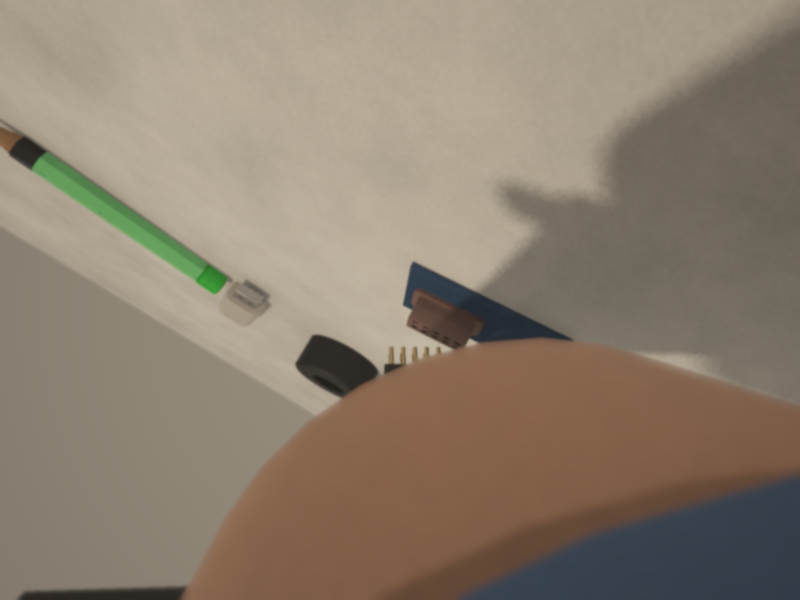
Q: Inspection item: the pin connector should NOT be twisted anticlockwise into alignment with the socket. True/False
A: True

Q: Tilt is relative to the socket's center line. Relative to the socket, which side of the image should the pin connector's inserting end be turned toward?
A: Right

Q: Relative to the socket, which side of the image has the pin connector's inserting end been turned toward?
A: Left

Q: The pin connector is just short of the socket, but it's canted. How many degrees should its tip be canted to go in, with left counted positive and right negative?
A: -26°

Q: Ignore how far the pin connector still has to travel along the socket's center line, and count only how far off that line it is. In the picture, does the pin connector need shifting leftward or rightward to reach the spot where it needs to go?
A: It needs shifting rightward.

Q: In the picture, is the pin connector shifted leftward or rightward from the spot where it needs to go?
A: It's shifted leftward.

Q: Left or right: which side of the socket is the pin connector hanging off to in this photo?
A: left

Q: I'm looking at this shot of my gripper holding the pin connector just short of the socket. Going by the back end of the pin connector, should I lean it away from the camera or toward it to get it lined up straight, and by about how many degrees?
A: Away from the camera, 18°

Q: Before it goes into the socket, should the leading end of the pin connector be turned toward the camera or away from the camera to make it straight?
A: toward

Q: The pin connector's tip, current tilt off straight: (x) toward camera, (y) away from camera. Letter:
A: y
